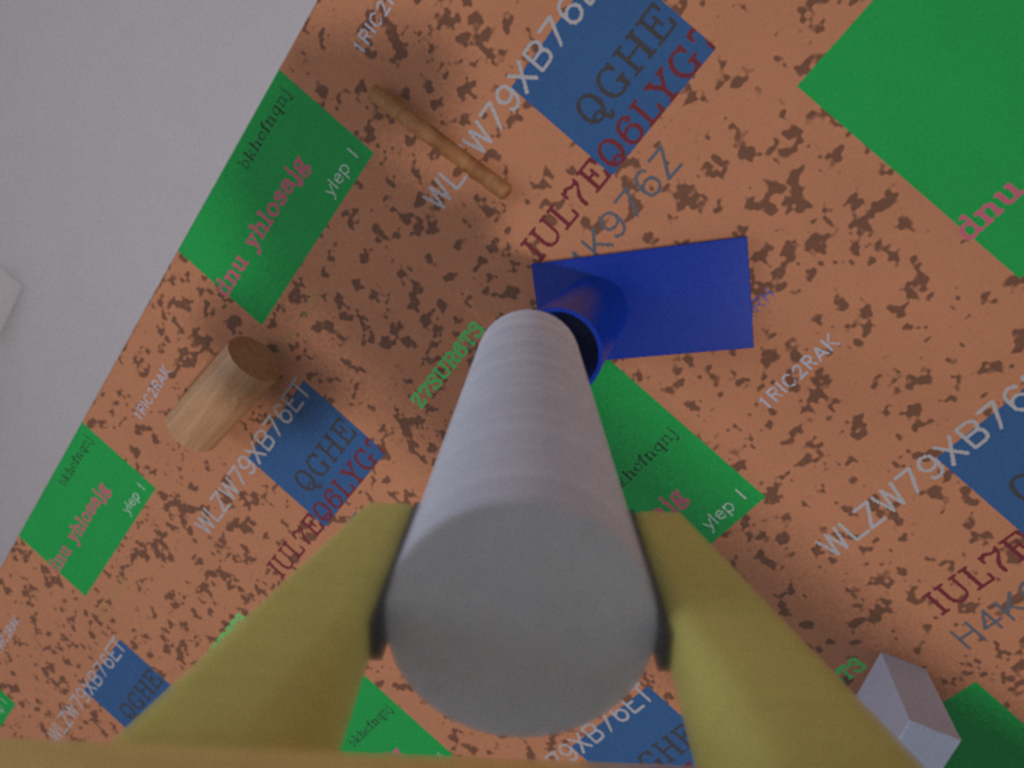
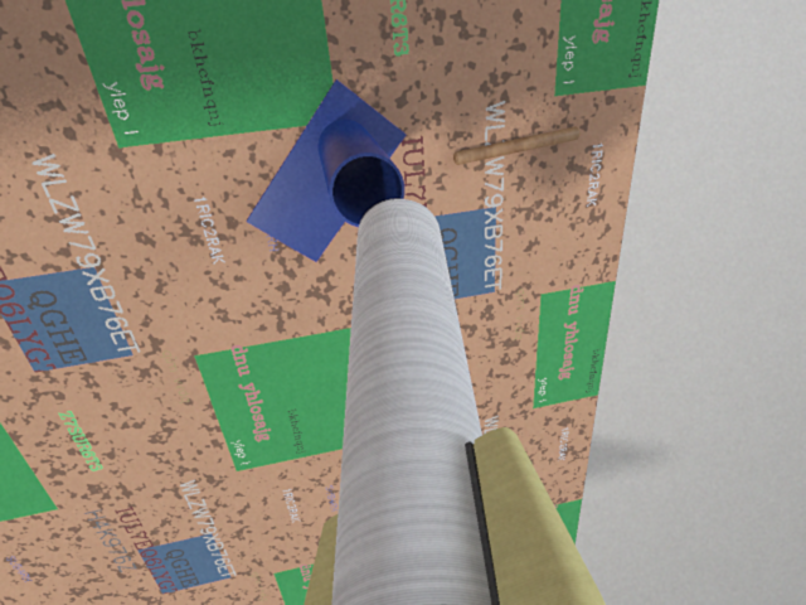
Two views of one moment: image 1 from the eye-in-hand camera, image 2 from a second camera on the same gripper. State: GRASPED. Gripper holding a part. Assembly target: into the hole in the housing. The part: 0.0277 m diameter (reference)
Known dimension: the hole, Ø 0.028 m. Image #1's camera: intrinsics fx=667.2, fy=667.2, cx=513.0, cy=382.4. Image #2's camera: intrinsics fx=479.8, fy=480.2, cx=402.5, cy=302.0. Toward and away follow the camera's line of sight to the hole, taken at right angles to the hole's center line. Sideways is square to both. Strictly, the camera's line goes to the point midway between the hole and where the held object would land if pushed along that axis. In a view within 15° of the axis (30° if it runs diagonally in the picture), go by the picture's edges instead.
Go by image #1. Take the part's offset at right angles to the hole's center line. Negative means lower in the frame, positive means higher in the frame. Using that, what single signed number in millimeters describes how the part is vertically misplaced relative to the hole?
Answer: +6.9 mm

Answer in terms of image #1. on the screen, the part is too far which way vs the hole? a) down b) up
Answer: b

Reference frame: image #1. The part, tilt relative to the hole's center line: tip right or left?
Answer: left

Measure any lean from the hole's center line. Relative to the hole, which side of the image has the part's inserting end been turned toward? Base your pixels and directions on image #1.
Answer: Left
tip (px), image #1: (528, 360)
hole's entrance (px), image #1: (556, 353)
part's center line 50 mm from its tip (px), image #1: (526, 419)
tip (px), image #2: (398, 237)
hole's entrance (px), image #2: (367, 191)
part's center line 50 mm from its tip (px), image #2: (405, 336)
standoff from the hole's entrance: 39.4 mm
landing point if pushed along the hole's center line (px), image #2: (380, 202)
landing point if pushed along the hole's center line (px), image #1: (555, 332)

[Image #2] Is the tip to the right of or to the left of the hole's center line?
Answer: right

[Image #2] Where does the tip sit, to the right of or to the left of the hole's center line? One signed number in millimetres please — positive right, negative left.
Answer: 2.4

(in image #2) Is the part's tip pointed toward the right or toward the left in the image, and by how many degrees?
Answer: Toward the right, 12°
